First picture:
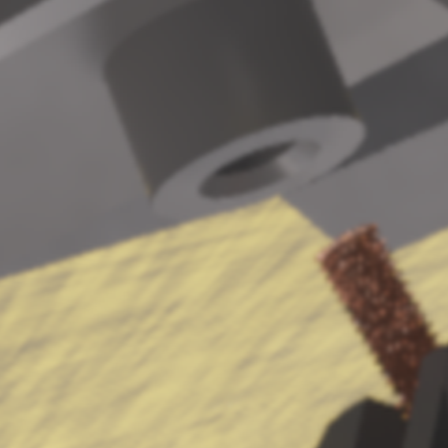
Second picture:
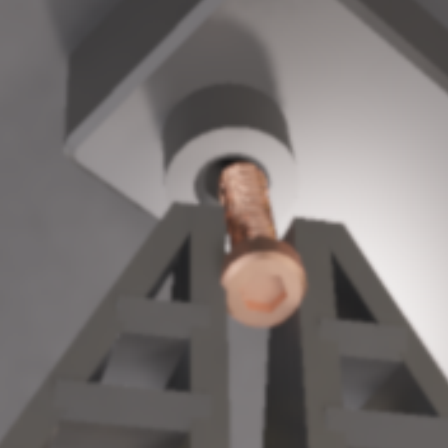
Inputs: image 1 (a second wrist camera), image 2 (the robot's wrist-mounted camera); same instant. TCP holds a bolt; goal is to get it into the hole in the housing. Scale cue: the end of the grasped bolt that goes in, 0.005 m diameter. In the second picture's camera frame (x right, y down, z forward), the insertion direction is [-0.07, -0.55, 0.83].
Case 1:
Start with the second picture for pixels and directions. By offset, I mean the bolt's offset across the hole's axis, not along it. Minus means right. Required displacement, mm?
1 mm
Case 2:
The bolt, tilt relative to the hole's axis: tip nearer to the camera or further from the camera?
further
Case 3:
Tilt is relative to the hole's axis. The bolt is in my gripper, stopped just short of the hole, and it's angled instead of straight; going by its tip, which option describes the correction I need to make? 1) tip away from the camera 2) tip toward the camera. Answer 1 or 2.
2
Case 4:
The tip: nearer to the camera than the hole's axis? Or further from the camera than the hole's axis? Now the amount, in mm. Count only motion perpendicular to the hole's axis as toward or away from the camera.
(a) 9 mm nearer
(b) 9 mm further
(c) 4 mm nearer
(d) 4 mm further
c
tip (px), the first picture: (344, 241)
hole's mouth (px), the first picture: (259, 169)
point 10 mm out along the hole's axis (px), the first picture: (313, 307)
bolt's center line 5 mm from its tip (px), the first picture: (381, 305)
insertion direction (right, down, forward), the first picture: [-0.36, -0.91, 0.21]
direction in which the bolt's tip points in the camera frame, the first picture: [-0.49, -0.86, 0.14]
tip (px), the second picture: (242, 183)
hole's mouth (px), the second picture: (232, 185)
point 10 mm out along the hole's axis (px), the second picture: (240, 238)
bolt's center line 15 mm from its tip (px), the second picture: (255, 249)
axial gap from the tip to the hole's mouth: 6 mm
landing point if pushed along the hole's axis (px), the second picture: (237, 152)
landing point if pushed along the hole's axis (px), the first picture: (312, 160)
